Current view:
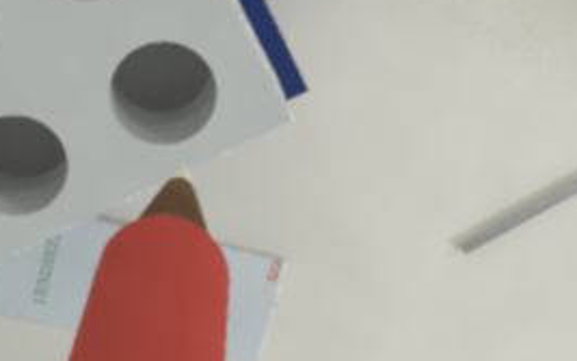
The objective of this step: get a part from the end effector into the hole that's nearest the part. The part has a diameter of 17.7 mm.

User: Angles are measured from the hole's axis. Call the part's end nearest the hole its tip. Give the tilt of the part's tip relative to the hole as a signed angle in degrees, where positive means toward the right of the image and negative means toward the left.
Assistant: +6°

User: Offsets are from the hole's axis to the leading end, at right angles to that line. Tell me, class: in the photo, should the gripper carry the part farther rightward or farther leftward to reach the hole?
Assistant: It should carry it farther leftward.

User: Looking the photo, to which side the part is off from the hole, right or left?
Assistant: Right

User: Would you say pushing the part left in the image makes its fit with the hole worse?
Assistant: No
